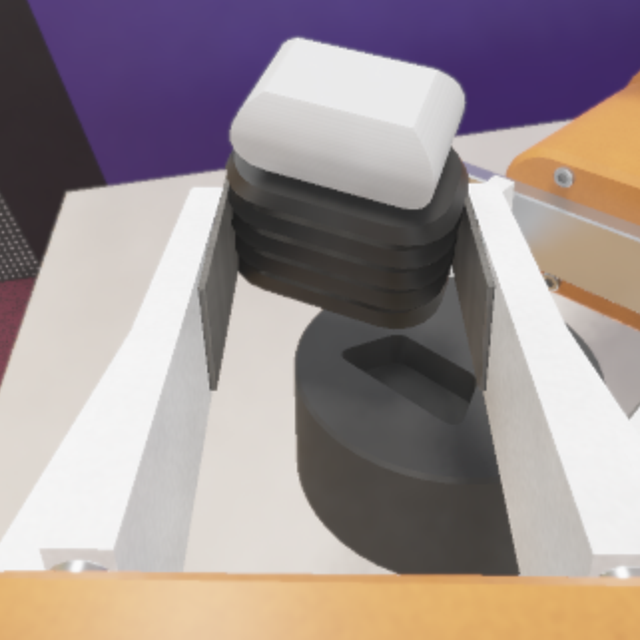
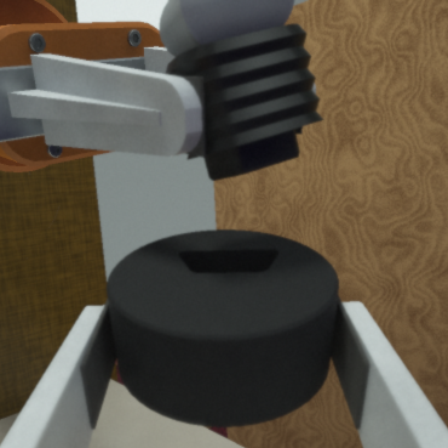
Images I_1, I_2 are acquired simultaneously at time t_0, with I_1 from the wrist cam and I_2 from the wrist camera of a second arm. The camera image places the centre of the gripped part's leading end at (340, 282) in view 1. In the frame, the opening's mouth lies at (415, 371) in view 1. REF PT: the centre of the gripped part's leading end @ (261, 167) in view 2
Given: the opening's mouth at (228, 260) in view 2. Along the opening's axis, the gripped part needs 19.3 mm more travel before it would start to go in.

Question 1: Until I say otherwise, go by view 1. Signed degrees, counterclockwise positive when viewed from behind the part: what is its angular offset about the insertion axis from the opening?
+24
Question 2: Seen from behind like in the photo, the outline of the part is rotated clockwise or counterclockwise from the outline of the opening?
counterclockwise
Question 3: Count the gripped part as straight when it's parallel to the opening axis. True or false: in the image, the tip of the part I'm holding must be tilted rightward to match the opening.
True
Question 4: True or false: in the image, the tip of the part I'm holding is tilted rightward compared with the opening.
False
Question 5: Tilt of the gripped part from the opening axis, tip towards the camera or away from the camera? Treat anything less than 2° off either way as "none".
away
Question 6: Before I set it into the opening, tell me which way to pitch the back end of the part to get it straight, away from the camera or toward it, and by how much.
Away from the camera by 19°
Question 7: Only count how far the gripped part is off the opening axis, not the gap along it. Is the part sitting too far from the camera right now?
No
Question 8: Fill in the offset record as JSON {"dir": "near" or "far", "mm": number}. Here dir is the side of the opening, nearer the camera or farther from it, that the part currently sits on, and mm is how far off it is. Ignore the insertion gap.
{"dir": "near", "mm": 2.9}
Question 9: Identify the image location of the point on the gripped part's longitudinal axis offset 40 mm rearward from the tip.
(351, 83)
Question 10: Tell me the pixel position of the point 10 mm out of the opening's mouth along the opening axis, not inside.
(418, 323)
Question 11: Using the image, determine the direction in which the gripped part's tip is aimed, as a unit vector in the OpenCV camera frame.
[0.00, 0.71, 0.71]
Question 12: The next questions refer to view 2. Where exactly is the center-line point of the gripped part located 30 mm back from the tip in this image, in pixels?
(228, 31)
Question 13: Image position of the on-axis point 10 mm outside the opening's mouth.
(228, 221)
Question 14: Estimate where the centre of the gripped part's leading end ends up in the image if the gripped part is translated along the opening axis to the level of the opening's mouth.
(259, 242)
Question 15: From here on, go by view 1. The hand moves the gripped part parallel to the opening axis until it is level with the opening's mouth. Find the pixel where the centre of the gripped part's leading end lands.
(339, 378)
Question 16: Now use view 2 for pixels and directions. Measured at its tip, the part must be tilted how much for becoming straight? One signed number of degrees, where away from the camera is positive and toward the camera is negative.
+12°
